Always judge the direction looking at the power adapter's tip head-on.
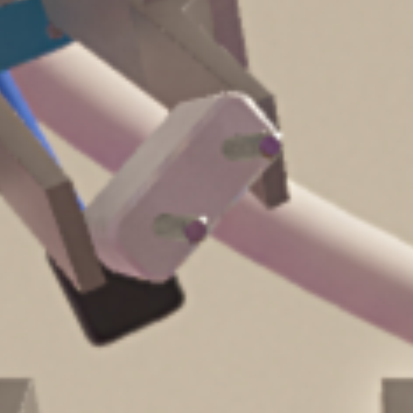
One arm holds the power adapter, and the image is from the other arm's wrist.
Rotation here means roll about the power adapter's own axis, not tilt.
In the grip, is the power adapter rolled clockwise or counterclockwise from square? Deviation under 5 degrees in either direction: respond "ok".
counterclockwise
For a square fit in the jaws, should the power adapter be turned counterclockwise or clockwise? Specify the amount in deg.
24 degrees clockwise
